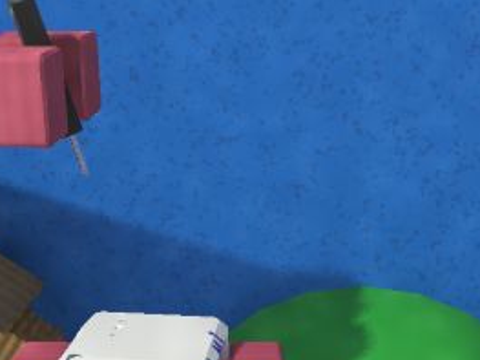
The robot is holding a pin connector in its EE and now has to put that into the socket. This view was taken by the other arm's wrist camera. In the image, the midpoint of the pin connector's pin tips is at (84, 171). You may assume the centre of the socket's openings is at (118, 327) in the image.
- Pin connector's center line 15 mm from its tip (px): (52, 85)
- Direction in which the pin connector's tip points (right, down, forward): [0.28, 0.88, 0.38]
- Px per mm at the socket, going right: 6.3
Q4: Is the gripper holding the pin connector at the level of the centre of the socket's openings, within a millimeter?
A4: No
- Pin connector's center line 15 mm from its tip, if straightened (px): (77, 80)
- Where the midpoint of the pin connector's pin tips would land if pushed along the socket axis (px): (94, 301)
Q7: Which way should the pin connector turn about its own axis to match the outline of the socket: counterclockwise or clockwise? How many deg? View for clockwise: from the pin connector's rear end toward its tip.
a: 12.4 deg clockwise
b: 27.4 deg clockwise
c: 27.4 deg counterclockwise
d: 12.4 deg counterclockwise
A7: b
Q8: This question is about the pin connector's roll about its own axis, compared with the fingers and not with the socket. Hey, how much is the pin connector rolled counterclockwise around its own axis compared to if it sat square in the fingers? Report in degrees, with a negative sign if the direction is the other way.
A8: 26.6
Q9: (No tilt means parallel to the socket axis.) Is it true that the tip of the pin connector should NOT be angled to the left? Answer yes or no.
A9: no
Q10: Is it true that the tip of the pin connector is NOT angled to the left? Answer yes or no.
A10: yes
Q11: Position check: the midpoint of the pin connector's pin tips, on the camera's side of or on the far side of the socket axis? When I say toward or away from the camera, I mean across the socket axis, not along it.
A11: Far side
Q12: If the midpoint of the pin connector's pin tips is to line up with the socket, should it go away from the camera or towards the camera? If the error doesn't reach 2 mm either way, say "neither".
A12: Towards
